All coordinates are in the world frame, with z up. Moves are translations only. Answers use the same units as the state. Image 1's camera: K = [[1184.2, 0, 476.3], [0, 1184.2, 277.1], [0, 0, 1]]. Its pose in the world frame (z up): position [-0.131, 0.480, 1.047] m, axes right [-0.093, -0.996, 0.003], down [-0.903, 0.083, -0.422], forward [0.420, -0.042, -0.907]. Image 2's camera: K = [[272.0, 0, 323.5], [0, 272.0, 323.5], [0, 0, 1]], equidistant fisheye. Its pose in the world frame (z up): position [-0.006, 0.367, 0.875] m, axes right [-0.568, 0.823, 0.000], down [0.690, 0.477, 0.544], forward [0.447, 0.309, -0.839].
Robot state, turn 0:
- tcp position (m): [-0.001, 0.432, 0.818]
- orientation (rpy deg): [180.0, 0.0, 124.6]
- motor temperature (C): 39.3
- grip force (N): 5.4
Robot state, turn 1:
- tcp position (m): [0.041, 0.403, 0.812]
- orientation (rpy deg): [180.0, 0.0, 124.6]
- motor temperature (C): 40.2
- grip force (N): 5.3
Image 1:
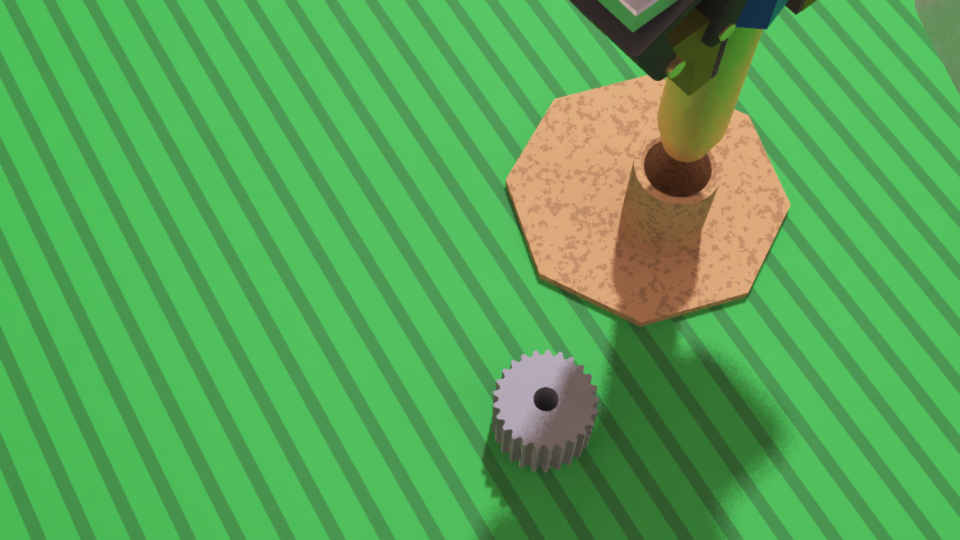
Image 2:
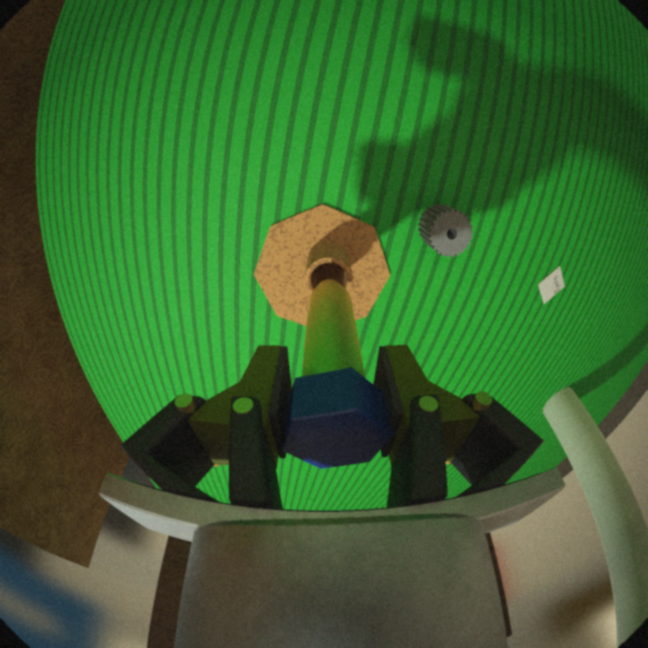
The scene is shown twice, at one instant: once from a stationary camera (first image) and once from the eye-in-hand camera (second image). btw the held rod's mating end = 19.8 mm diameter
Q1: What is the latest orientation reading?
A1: [180.0, 0.0, 124.6]
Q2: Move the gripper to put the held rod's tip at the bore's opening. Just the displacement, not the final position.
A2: [0.000, 0.000, -0.013]
